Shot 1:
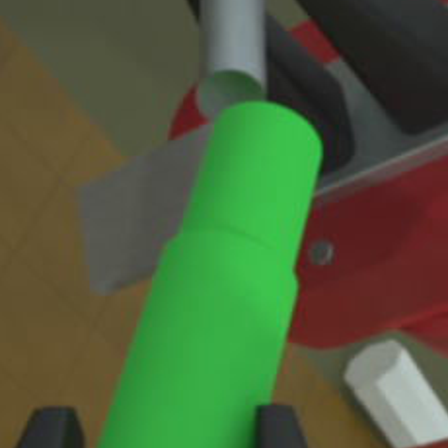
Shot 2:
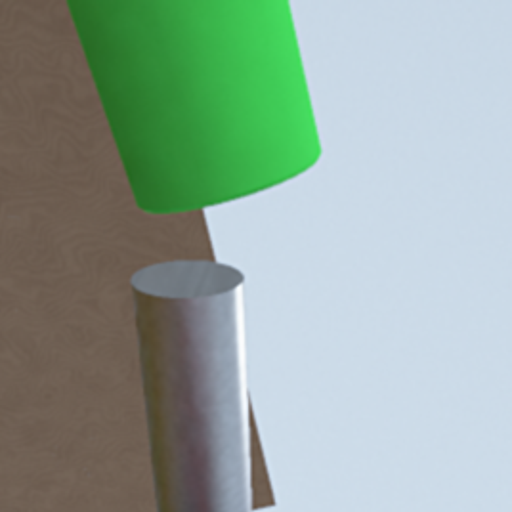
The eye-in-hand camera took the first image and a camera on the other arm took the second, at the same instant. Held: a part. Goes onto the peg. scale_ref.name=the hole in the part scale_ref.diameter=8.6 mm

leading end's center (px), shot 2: [230, 181]
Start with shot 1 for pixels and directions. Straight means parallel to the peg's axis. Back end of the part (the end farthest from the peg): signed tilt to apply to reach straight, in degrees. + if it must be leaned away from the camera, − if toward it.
-7°
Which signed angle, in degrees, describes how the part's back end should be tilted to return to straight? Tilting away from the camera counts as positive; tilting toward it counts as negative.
-7°
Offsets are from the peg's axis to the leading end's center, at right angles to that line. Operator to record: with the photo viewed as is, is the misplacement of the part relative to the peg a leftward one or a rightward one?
Rightward
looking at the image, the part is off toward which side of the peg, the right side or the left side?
the right side
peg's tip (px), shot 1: [230, 99]
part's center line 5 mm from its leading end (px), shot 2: [205, 95]
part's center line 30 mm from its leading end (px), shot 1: [198, 380]
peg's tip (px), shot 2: [187, 278]
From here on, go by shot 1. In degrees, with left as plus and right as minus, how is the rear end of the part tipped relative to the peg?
+13°
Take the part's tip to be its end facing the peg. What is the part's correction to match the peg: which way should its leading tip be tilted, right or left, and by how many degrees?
Left, 13 degrees
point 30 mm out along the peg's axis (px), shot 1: [227, 306]
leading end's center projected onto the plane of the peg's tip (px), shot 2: [234, 289]
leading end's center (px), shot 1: [267, 142]
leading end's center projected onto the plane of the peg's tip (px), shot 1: [266, 100]
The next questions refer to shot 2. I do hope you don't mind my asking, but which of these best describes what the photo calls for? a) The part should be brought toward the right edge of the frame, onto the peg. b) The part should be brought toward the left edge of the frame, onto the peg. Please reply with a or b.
b
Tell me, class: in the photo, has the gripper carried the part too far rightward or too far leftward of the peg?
It has carried it too far rightward.
